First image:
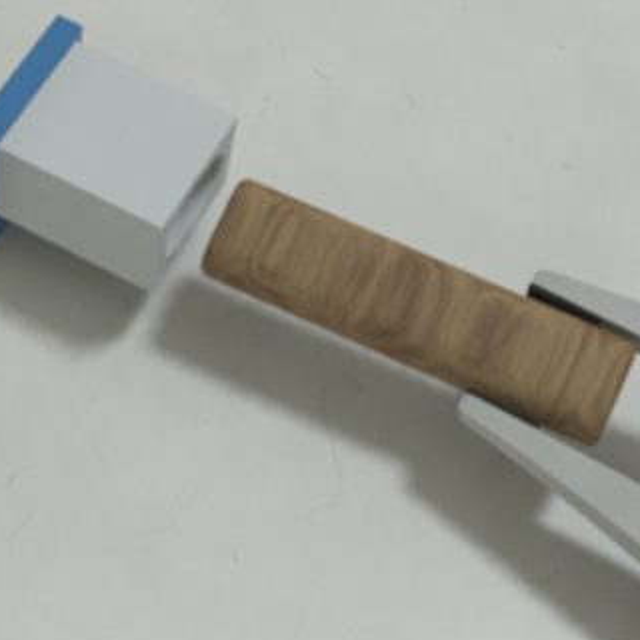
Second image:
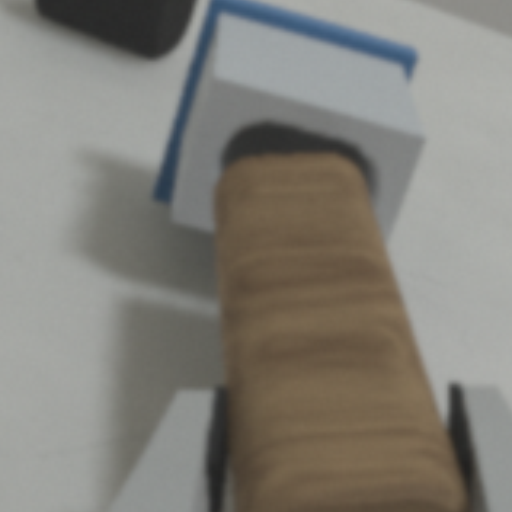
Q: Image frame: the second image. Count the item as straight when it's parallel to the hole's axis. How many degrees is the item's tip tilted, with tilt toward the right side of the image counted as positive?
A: -3°
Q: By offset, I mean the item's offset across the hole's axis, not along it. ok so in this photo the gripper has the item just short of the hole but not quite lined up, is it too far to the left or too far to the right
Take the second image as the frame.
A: too far to the left
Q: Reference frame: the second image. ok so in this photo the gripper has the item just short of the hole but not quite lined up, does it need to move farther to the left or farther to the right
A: farther to the right
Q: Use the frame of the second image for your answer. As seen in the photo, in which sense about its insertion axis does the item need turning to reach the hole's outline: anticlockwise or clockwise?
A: clockwise
